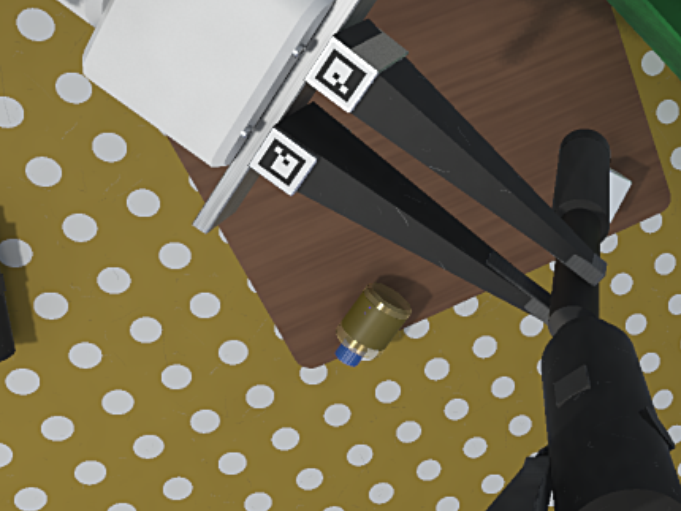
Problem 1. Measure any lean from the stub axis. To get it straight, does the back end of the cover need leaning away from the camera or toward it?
Away from the camera
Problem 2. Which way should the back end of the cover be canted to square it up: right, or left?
It should be canted left.
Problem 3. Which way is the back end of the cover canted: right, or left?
It's canted right.
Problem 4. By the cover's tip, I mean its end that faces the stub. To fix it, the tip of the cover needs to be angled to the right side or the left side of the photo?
It needs to be angled to the right side.
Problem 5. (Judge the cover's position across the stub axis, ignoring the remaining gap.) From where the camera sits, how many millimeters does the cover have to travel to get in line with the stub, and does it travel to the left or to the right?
4.3 mm, to the left
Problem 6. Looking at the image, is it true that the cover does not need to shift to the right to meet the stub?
Yes
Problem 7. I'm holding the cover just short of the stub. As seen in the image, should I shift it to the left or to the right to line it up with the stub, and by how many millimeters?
To the left, 4.3 mm
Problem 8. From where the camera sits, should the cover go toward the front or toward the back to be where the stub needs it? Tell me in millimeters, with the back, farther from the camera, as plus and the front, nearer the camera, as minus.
+1.6 mm
